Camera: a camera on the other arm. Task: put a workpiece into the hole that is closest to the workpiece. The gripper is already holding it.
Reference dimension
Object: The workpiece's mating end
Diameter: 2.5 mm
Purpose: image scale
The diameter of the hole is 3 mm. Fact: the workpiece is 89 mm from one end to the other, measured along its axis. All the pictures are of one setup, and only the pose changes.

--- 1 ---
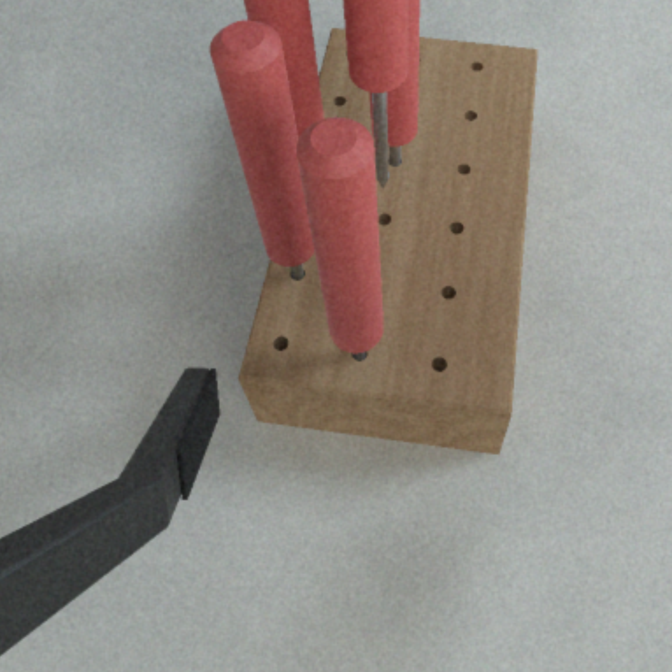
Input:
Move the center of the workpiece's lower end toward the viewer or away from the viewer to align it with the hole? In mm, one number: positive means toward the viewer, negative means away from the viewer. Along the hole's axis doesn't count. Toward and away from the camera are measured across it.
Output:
0.0
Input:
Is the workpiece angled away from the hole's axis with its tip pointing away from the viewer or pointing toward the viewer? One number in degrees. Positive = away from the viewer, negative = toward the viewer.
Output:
0
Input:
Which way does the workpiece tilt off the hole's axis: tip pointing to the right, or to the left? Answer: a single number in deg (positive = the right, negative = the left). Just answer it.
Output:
0
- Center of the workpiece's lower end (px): (383, 187)
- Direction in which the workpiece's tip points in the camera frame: [-0.01, 0.55, 0.83]

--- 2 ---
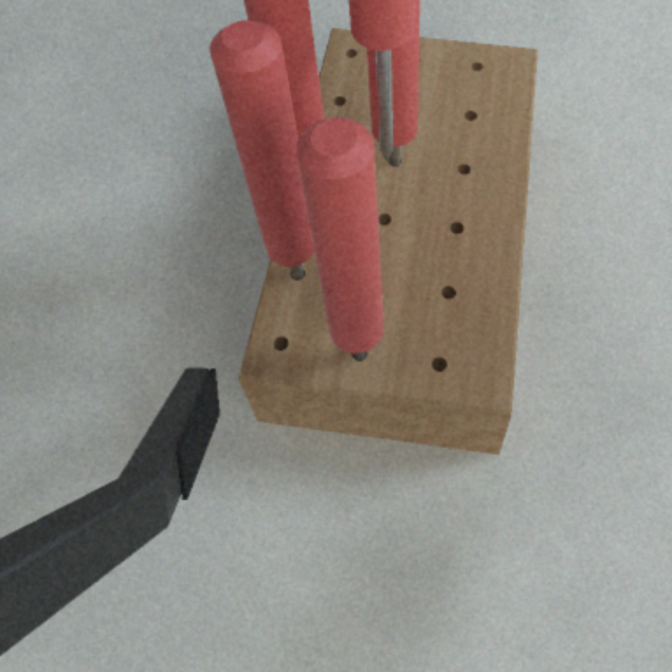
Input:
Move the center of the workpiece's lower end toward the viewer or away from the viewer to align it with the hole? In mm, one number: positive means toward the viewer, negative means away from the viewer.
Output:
-1.4
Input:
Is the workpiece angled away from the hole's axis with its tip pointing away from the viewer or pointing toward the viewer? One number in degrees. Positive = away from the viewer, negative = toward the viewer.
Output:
0
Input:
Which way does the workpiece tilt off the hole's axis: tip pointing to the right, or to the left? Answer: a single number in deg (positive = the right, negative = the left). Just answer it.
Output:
0
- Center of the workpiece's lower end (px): (386, 160)
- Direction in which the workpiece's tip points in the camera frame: [-0.01, 0.55, 0.83]

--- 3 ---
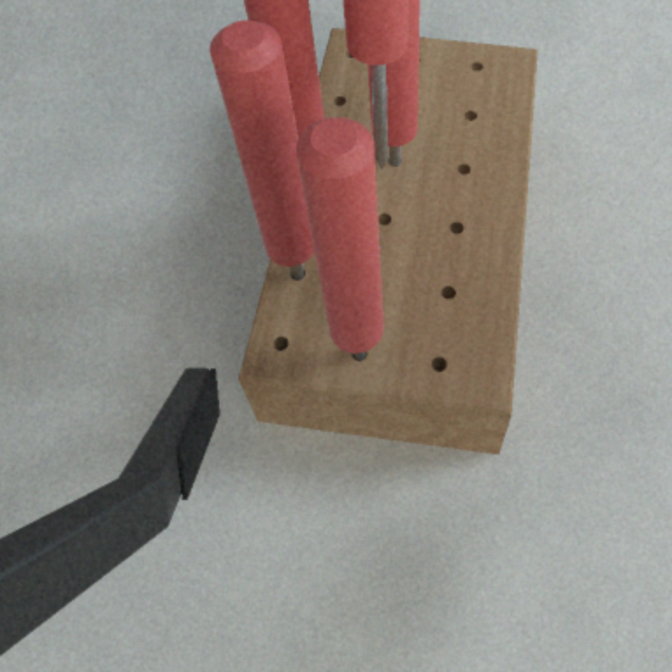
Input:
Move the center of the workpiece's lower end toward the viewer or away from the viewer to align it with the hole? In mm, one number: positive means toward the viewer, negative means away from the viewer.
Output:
-0.2
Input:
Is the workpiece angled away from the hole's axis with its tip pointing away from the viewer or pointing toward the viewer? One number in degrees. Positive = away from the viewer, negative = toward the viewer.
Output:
0
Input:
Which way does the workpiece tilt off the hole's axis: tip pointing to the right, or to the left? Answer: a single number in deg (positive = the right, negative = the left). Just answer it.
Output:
0
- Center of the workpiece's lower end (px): (382, 168)
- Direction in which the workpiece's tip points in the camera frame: [-0.01, 0.55, 0.84]

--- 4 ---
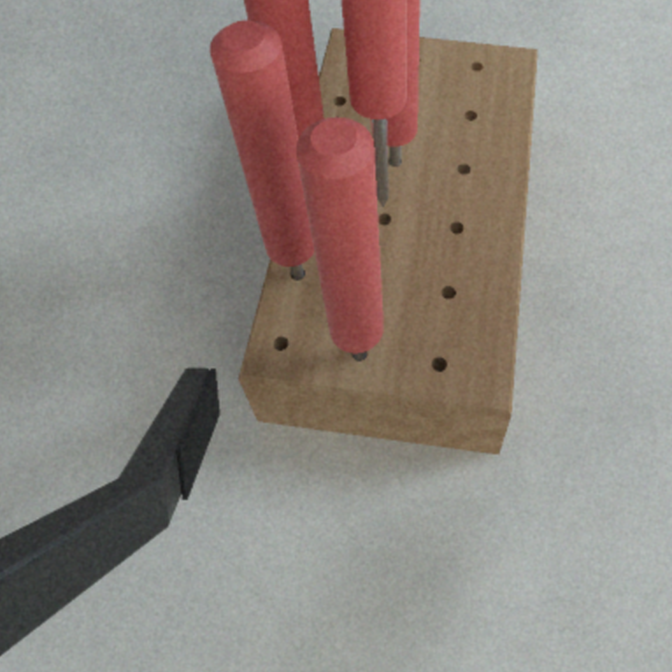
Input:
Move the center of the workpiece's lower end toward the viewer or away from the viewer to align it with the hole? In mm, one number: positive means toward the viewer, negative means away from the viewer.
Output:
-0.1
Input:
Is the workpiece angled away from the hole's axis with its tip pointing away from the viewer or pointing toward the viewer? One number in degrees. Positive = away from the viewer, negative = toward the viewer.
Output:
0
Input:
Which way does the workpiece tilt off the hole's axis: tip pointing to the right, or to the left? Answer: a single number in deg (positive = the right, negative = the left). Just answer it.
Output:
0
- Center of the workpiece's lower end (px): (383, 206)
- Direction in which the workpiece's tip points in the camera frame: [-0.01, 0.55, 0.84]

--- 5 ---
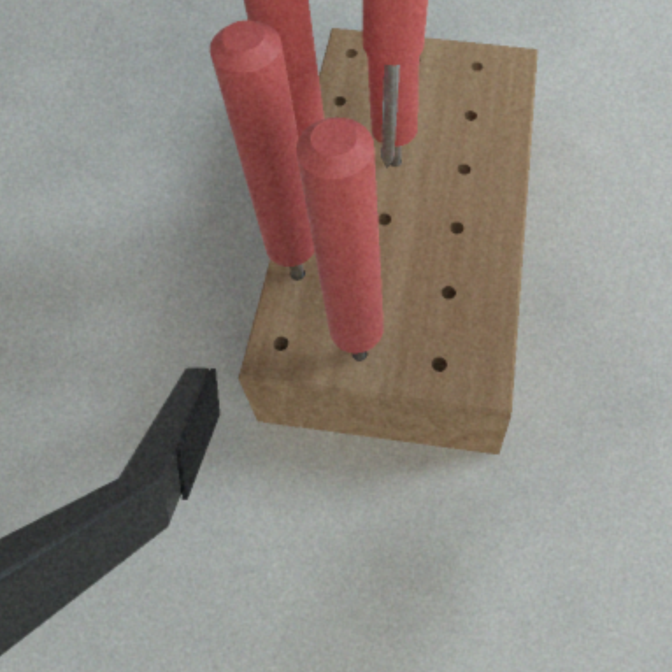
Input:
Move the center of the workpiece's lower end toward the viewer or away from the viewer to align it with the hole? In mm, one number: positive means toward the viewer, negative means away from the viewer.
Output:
-0.6
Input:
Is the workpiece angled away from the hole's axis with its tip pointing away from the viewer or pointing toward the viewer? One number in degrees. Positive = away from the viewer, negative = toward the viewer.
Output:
1
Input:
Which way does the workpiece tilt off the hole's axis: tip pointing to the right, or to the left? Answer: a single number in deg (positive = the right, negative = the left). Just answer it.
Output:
-3
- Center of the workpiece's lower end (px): (387, 167)
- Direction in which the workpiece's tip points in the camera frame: [-0.05, 0.54, 0.84]
